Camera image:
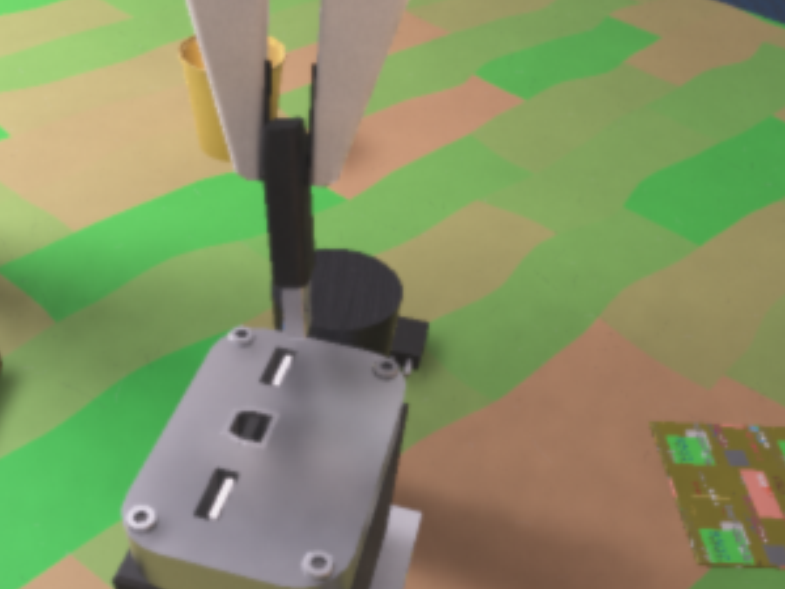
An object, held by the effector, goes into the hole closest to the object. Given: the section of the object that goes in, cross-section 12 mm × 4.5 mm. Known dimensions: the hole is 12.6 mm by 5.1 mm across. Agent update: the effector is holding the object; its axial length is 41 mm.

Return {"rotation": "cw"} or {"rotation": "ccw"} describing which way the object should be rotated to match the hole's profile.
{"rotation": "cw"}

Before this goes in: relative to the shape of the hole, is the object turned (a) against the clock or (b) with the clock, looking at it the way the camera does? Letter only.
a

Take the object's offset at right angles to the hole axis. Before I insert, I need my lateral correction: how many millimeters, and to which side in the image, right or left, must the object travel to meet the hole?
4.6 mm, left

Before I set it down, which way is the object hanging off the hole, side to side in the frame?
Right

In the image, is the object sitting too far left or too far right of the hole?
Right

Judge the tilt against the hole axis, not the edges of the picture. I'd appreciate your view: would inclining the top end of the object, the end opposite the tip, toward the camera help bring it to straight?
Yes

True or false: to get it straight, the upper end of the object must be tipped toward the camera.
True

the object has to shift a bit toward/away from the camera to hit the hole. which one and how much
toward, 4.7 mm

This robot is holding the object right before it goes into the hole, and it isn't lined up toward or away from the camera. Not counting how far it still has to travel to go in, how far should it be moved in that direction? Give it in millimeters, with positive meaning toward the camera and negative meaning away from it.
+4.7 mm

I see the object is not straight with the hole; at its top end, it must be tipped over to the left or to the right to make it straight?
It must be tipped to the right.

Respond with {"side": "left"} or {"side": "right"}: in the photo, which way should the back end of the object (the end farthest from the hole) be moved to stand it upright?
{"side": "right"}
